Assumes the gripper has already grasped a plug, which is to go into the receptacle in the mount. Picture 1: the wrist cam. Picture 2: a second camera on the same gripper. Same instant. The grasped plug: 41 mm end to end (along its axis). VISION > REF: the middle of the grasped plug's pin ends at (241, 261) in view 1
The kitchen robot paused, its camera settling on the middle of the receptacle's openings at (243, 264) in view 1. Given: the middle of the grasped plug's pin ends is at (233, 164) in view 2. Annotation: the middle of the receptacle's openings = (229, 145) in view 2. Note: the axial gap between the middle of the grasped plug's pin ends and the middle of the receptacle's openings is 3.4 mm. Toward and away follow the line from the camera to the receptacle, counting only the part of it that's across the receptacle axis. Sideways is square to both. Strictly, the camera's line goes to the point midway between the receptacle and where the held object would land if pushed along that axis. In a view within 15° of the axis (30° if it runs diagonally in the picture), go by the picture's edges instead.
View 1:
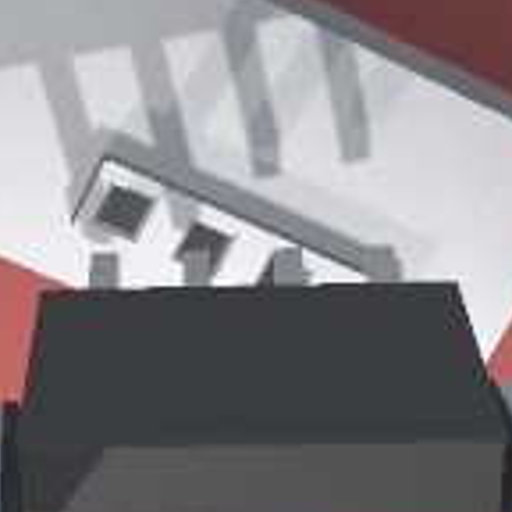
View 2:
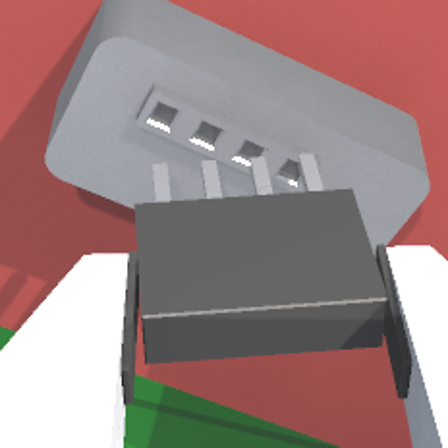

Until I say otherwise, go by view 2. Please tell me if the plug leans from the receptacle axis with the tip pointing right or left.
Left
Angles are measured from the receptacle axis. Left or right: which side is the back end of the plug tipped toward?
Right
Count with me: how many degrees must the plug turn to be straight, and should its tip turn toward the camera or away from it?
2.5 degrees, toward the camera.
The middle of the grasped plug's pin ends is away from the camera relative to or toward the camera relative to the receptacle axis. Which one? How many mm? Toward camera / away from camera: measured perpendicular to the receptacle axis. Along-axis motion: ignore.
Away, 1.6 mm
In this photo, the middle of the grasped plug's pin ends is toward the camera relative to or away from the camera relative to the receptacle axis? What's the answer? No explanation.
Away
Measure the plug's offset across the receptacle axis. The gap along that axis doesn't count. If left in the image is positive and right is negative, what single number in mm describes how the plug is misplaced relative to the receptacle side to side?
-0.6 mm
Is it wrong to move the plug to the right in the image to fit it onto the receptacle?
Yes
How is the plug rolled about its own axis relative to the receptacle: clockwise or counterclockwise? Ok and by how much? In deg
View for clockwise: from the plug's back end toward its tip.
Counterclockwise, 28.0°
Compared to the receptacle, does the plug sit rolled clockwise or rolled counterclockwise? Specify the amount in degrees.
Counterclockwise, 28.0°
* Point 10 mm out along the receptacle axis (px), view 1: (259, 305)
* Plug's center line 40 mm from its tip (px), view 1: (259, 490)
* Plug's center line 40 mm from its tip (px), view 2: (263, 326)
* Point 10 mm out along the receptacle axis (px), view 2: (228, 181)
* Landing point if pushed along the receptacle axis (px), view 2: (233, 152)
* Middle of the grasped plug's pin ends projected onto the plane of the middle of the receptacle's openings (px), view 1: (236, 248)
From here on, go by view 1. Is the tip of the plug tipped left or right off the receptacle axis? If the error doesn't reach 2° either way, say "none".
Right
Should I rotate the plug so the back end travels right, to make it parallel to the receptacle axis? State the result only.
Yes
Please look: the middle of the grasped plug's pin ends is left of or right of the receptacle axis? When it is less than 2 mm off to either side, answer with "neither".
neither
